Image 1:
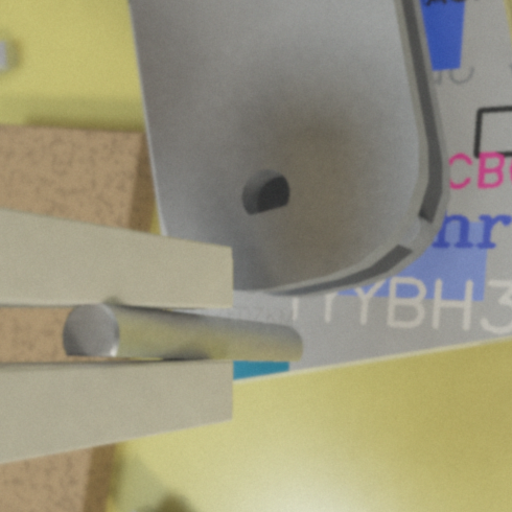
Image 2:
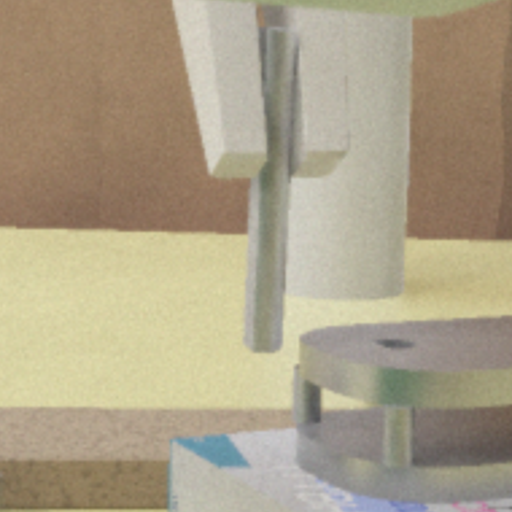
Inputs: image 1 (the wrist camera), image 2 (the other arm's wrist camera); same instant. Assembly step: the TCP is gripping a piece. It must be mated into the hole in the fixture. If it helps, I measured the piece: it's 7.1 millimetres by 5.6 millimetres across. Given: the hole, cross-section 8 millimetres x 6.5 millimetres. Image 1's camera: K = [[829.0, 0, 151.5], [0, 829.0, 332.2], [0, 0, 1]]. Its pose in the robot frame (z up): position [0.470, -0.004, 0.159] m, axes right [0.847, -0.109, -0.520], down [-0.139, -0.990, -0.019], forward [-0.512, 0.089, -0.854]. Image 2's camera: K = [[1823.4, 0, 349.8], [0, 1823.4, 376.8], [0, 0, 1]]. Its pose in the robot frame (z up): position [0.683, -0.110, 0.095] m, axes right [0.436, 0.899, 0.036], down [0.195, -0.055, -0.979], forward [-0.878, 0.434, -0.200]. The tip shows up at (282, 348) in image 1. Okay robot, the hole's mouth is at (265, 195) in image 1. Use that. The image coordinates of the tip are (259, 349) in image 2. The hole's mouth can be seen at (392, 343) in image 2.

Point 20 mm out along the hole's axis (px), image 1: (205, 171)
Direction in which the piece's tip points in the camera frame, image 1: [0.52, 0.04, 0.85]
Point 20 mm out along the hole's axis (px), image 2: (398, 222)
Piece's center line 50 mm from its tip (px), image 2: (274, 29)
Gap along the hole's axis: 0.2 mm
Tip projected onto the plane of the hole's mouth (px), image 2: (259, 350)
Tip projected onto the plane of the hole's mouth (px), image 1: (282, 348)

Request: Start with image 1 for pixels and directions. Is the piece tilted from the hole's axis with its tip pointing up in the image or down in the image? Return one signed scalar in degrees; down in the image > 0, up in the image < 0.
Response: 1.2

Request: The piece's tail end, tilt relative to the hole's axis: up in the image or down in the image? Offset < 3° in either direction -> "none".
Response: none

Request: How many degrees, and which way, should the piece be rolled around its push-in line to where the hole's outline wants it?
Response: 9.7° counterclockwise.

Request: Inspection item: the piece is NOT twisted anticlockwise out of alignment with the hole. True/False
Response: True

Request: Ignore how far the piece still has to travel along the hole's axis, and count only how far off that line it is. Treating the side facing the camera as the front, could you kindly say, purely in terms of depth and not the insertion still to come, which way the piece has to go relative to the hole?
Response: Toward the back

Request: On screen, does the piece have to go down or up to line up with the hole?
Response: Up
